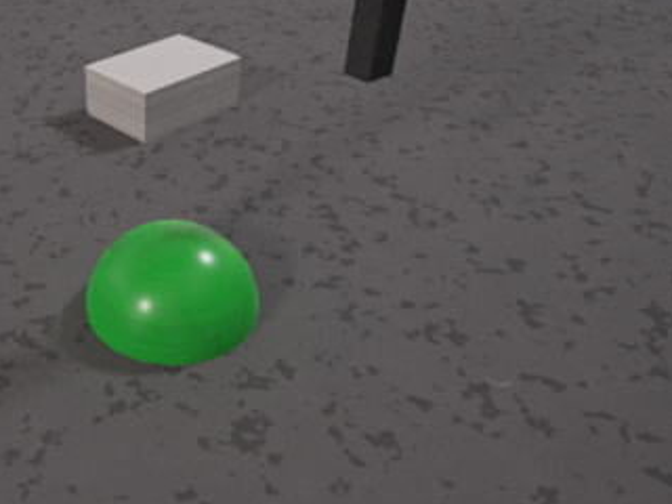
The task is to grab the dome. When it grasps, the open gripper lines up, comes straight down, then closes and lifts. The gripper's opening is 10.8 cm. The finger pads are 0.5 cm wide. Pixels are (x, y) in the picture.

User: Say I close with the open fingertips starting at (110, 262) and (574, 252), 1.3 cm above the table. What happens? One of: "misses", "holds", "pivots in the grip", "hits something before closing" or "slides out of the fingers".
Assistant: hits something before closing
